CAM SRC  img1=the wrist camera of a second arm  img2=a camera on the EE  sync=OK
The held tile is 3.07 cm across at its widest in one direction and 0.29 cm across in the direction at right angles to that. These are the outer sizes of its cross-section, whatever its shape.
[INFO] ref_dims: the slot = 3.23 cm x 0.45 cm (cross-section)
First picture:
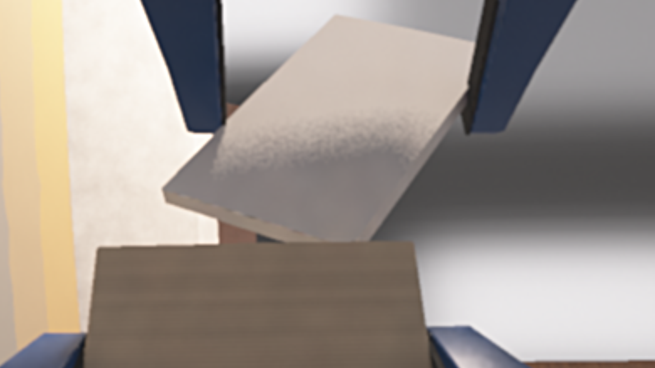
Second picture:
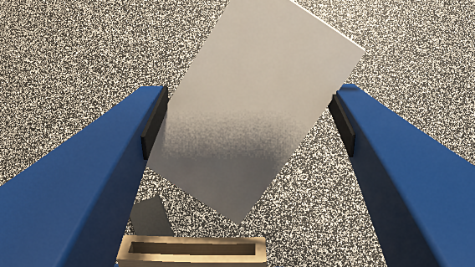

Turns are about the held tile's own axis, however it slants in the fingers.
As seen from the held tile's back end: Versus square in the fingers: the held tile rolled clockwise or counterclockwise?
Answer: Clockwise

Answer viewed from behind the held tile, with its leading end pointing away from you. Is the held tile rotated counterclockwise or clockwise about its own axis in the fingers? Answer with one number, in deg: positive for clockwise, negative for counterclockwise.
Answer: 9.1
